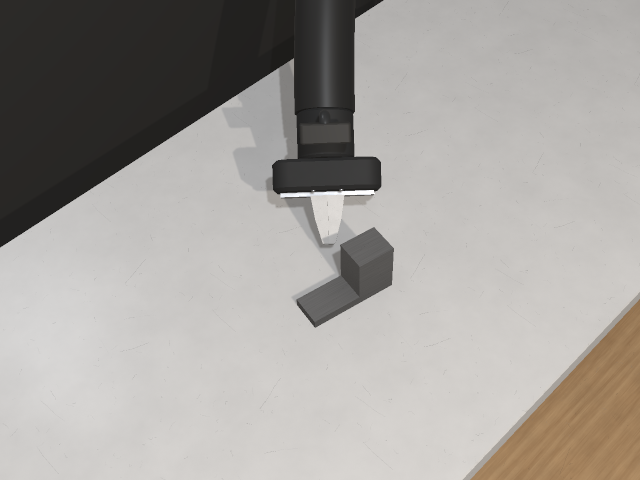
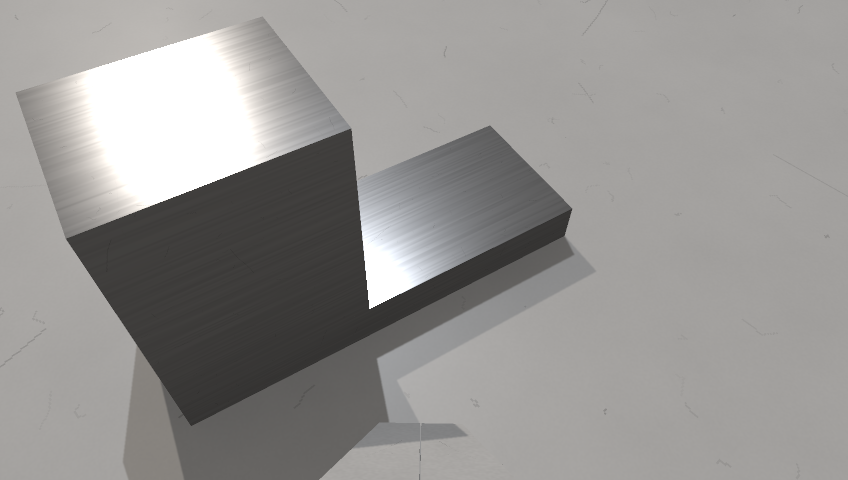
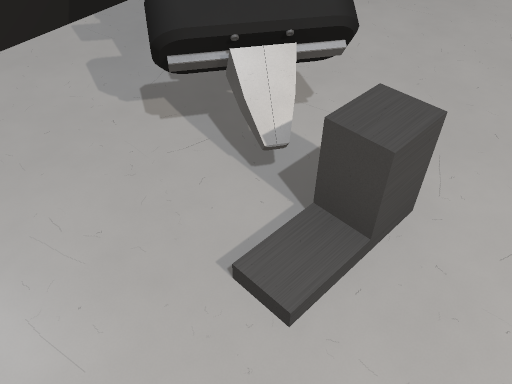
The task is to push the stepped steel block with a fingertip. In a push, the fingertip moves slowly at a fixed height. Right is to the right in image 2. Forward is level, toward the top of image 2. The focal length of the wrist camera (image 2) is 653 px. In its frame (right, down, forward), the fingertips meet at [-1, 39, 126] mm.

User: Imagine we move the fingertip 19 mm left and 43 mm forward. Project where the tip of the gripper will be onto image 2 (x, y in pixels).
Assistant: [338, 262]

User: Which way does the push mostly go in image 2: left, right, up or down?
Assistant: up

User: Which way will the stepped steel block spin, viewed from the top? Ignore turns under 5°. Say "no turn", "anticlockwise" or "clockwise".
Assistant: anticlockwise

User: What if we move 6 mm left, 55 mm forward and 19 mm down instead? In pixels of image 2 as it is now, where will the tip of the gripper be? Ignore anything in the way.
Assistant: [398, 268]

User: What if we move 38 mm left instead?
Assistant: [220, 441]

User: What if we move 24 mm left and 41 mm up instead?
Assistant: [252, 333]

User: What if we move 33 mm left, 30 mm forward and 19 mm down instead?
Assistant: [285, 349]
